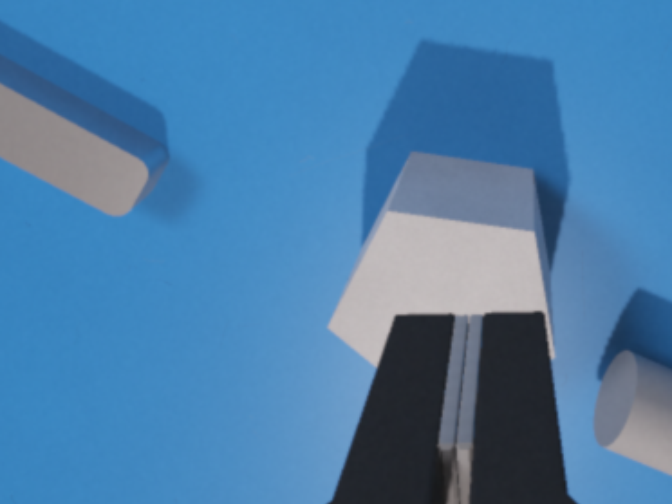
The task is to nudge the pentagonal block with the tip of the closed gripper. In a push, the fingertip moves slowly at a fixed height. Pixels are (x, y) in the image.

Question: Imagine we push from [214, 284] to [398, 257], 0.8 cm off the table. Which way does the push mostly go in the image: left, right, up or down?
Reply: right

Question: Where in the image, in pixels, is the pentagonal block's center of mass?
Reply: [454, 269]

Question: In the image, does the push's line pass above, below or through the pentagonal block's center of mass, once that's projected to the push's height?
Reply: Through it

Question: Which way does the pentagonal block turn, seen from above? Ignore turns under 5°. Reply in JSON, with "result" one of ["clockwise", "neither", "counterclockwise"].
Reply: {"result": "neither"}
